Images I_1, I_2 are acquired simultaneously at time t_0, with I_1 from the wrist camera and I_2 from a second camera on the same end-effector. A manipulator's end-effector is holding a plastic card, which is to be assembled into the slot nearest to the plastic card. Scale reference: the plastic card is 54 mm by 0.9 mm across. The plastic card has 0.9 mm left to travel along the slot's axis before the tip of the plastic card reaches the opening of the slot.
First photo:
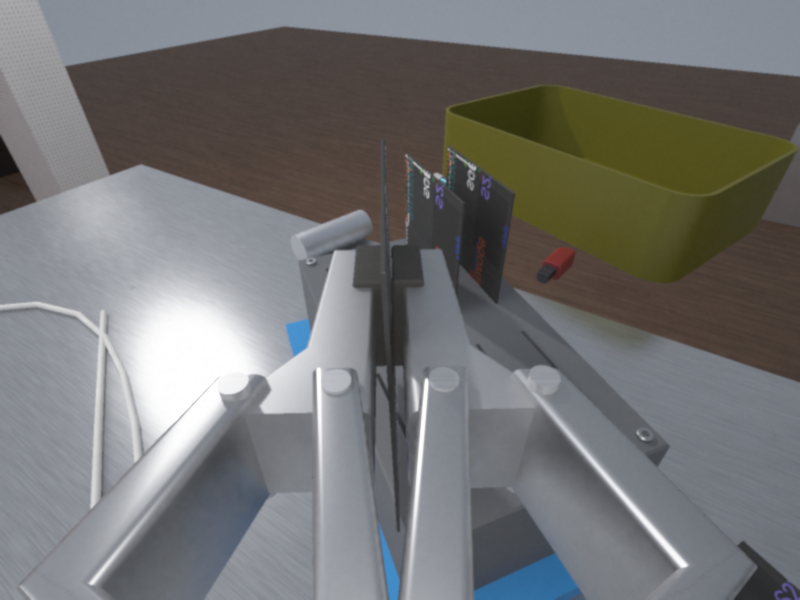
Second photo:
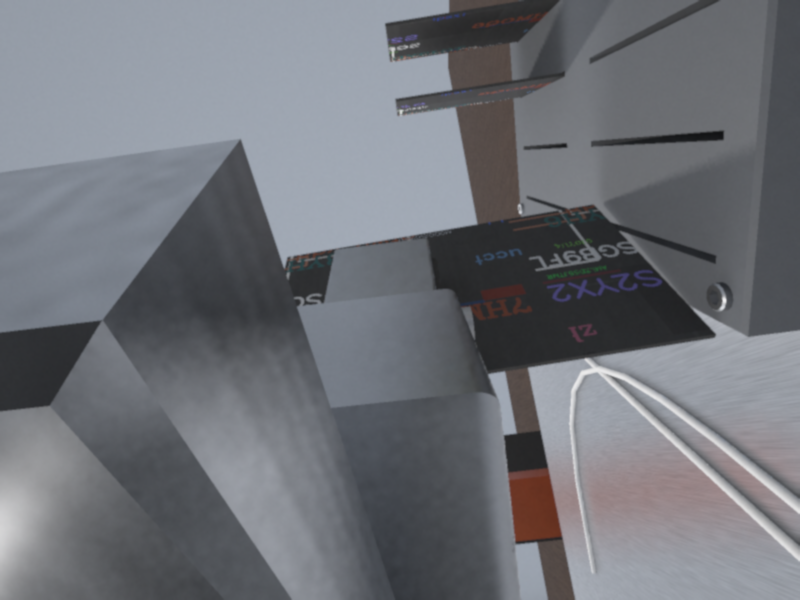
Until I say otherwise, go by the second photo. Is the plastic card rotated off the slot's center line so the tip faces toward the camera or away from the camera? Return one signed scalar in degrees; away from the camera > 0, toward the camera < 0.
0.7
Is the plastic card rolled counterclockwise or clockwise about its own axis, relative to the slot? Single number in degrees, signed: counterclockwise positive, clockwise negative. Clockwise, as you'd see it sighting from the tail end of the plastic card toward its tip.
-19.8
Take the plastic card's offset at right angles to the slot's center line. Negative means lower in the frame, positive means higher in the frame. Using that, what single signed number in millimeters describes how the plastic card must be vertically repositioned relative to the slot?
+5.3 mm
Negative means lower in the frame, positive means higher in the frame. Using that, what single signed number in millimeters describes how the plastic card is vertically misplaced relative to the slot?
-5.3 mm
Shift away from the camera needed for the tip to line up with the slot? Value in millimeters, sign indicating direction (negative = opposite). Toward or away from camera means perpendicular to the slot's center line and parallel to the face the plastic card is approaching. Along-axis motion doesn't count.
2.3
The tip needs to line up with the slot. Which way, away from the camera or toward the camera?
Away
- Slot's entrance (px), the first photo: (405, 431)
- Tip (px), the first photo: (396, 443)
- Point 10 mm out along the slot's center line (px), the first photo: (405, 412)
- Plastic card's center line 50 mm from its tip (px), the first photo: (390, 326)
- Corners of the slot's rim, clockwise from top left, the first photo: (376, 375), (380, 374), (443, 505), (438, 507)
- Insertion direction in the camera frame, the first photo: [0.01, 0.79, 0.62]
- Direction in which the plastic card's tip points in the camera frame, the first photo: [0.02, 0.77, 0.64]
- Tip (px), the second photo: (642, 257)
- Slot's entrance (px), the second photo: (639, 234)
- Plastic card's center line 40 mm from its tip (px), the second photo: (468, 286)
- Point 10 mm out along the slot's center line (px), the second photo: (595, 240)
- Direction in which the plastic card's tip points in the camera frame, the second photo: [0.99, -0.16, -0.04]
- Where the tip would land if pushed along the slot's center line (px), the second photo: (646, 256)
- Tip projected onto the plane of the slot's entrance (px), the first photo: (396, 445)
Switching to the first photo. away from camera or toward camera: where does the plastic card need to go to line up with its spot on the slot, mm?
away from camera, 5.0 mm
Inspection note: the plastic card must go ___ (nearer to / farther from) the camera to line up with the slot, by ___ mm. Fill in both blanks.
Farther from, 5.0 mm
